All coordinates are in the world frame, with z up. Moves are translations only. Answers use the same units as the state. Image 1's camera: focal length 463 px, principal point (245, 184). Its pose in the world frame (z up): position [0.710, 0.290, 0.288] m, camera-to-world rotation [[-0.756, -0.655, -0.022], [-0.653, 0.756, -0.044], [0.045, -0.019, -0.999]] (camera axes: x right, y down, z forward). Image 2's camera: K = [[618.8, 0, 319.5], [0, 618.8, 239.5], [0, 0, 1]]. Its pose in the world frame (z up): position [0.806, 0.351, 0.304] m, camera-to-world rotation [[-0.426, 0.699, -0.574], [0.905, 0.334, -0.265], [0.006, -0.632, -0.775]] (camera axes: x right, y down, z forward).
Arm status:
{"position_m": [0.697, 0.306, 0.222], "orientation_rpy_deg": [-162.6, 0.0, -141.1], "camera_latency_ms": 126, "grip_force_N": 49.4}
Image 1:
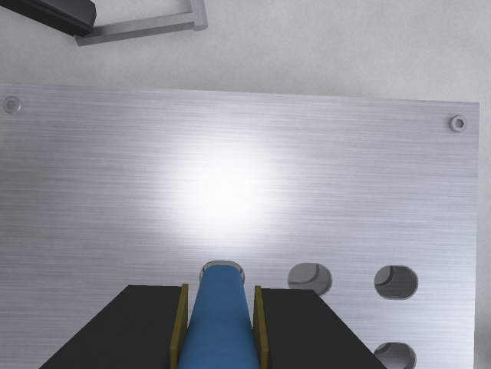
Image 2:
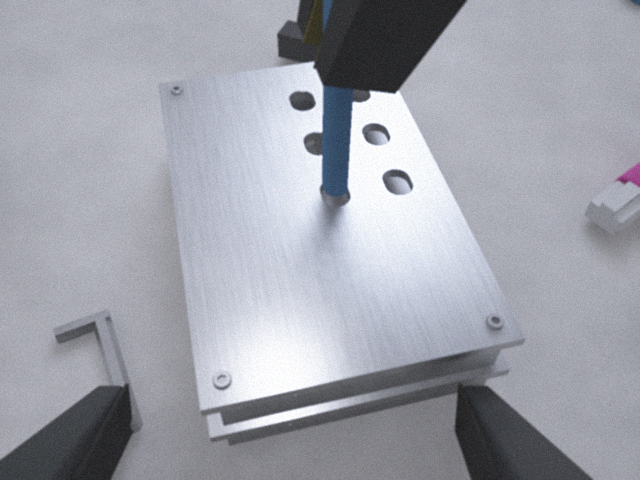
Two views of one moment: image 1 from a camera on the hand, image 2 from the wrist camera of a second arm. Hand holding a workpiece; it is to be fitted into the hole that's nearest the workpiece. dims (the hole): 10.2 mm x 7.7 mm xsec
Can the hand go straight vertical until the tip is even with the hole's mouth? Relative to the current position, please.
[0.000, 0.000, -0.003]

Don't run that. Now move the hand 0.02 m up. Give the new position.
[0.697, 0.306, 0.242]
